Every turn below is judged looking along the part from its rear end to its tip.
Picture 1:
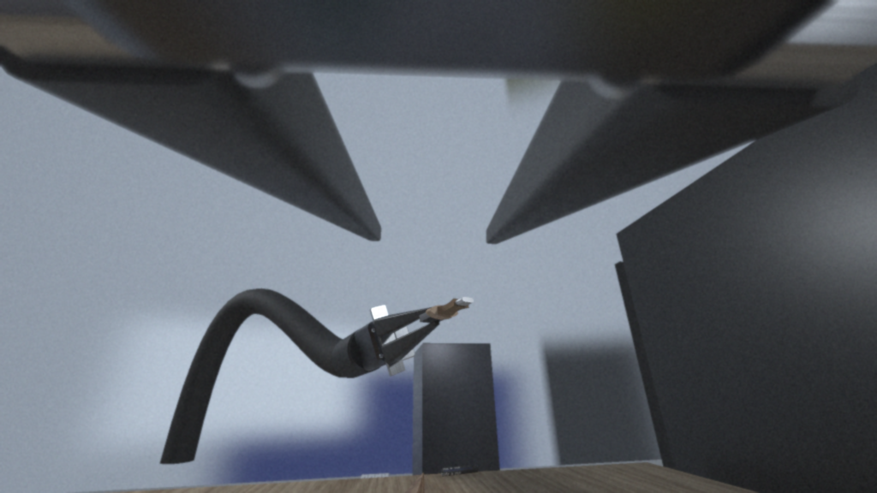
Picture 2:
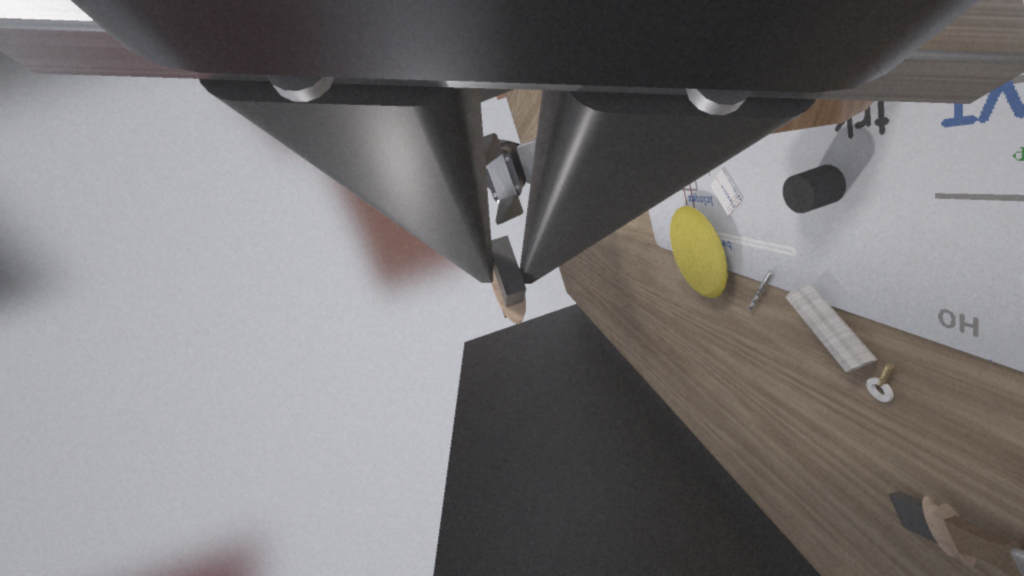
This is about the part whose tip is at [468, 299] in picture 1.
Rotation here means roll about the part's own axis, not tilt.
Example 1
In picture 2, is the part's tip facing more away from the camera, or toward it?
away
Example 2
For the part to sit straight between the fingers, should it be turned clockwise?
yes
